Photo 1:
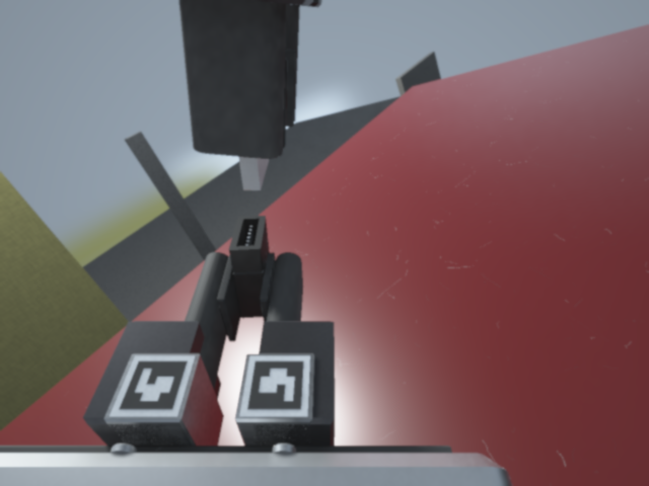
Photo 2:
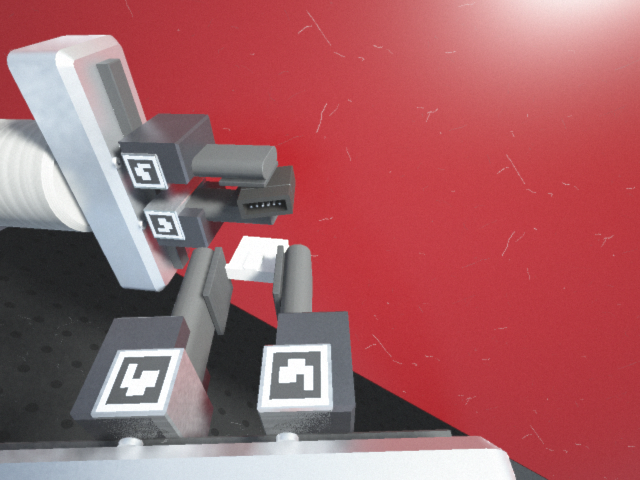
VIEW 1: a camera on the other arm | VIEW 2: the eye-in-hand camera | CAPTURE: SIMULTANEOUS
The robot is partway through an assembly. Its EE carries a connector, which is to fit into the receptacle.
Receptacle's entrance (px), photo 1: (248, 231)
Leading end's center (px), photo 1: (257, 174)
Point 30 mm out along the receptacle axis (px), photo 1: (236, 143)
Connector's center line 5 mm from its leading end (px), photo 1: (255, 160)
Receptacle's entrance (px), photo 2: (265, 207)
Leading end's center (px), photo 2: (266, 242)
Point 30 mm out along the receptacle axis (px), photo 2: (256, 250)
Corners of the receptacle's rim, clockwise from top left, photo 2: (242, 203), (285, 199), (287, 210), (245, 214)
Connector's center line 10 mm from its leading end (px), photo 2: (259, 259)
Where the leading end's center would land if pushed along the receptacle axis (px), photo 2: (271, 215)
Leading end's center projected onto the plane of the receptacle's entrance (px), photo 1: (263, 228)

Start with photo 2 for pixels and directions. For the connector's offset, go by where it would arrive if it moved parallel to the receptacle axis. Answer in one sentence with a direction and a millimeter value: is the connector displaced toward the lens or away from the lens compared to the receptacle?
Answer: It is displaced 3.9 mm away from the lens.

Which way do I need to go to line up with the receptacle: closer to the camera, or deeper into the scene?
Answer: Closer to the camera.

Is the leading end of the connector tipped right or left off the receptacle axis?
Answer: Right

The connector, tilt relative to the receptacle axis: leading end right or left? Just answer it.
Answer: Right

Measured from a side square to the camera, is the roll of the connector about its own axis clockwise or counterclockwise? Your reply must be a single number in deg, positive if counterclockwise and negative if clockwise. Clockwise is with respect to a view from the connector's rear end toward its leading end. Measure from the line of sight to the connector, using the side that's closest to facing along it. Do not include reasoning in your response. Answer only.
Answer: 25

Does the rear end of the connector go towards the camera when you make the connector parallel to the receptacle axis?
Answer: Yes

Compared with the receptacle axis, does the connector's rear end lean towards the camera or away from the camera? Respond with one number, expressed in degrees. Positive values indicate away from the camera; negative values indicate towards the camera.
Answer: 5

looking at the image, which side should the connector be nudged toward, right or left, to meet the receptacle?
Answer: left

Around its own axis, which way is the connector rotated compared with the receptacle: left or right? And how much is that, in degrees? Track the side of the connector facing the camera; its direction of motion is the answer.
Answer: 5° right

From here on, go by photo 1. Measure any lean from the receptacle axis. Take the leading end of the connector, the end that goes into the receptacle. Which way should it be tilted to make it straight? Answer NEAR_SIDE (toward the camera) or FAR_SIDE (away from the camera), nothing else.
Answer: NEAR_SIDE

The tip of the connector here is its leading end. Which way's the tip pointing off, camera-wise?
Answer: Away from the camera.
